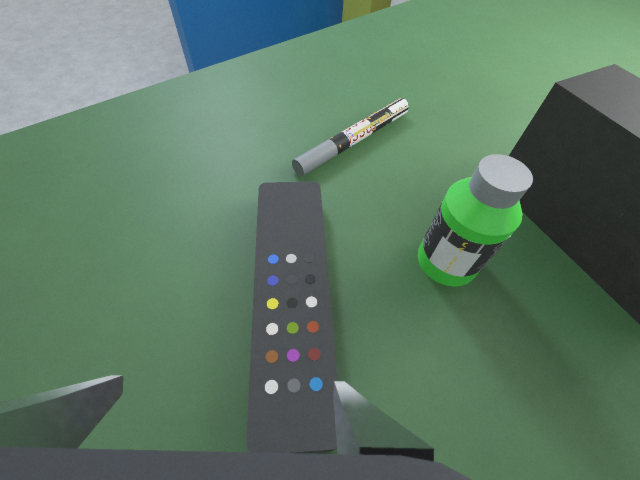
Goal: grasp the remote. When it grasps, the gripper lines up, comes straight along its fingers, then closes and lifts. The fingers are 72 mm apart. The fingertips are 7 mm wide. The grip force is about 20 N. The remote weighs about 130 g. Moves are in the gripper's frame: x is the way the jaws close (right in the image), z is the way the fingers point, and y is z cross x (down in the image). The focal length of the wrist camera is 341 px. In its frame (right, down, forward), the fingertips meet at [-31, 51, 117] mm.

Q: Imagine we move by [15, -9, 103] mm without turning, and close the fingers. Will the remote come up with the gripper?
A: Yes

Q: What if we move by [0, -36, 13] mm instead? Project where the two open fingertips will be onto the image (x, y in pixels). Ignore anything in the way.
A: [145, 273] and [335, 279]

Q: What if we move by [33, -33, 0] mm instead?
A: [222, 291] and [431, 298]
